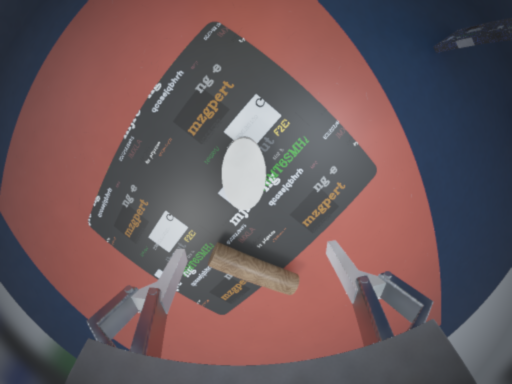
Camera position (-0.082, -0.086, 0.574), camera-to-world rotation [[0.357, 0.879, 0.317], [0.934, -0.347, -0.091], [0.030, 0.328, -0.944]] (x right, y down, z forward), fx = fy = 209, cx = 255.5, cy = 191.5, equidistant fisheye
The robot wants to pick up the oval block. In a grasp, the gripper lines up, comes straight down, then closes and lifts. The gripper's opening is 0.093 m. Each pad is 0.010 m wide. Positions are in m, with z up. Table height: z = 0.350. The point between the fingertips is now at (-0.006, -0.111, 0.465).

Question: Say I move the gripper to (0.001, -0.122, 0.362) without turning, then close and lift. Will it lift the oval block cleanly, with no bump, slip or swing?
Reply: No.

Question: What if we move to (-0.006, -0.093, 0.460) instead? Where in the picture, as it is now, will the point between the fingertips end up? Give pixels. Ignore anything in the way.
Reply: (281, 240)

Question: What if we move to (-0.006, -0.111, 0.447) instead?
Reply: (255, 239)

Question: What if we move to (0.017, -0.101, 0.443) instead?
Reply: (278, 254)

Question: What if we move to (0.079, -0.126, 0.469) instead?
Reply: (275, 330)

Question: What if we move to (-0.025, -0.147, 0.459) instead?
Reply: (195, 242)

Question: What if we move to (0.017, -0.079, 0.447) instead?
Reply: (305, 248)

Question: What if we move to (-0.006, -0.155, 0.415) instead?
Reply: (208, 235)

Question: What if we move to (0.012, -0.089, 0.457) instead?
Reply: (294, 256)
